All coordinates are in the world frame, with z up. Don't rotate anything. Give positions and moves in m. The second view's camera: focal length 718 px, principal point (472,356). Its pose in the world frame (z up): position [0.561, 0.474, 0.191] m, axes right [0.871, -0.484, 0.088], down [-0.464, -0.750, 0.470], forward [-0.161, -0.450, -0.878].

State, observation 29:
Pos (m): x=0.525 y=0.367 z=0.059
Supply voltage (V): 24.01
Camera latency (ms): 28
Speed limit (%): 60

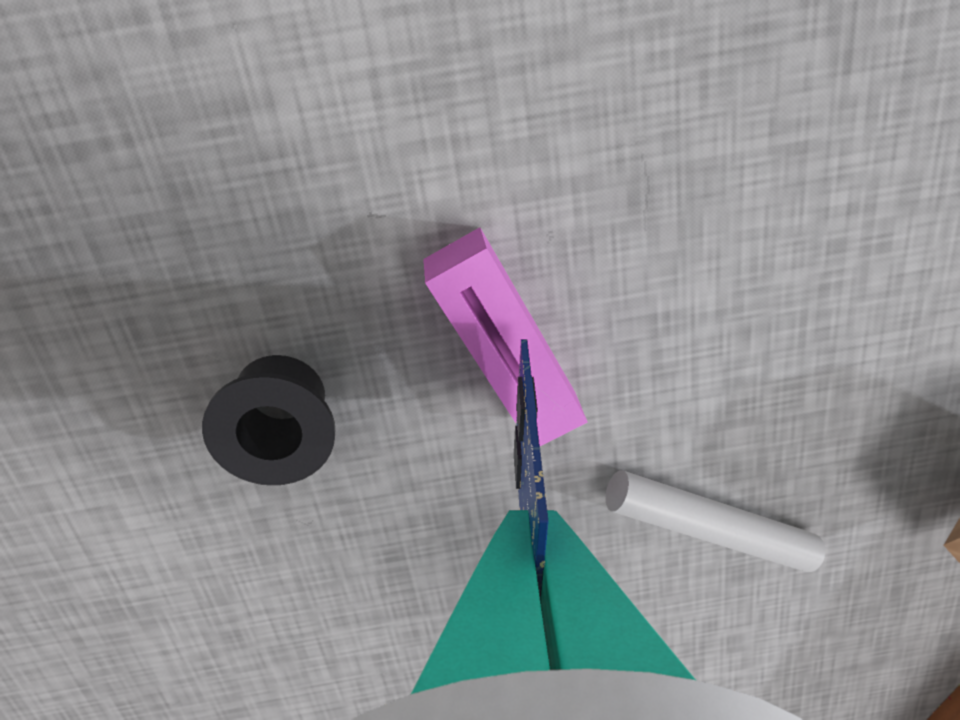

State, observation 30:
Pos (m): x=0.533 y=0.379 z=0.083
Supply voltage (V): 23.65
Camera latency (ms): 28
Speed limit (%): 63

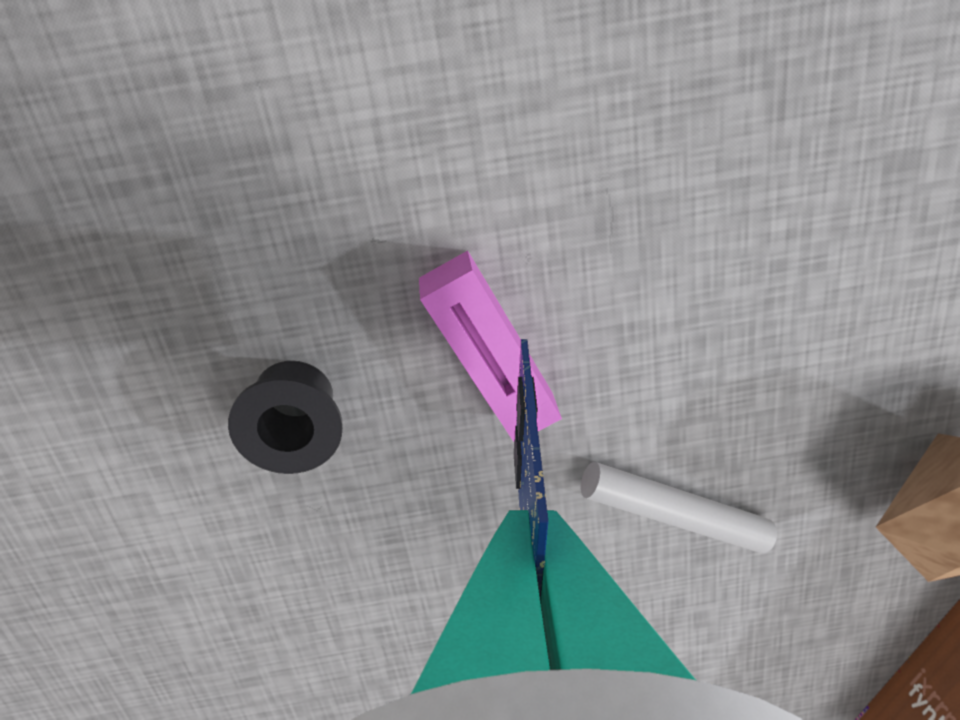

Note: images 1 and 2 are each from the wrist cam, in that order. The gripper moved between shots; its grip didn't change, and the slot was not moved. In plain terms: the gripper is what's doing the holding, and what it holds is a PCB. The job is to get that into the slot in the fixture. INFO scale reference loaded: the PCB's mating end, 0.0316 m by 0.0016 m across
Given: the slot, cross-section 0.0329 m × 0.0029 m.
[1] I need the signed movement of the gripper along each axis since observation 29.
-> x=0.008 y=0.012 z=0.024

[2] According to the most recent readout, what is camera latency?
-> 28 ms

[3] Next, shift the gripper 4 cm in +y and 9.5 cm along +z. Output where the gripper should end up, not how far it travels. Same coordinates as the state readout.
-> x=0.533 y=0.419 z=0.178
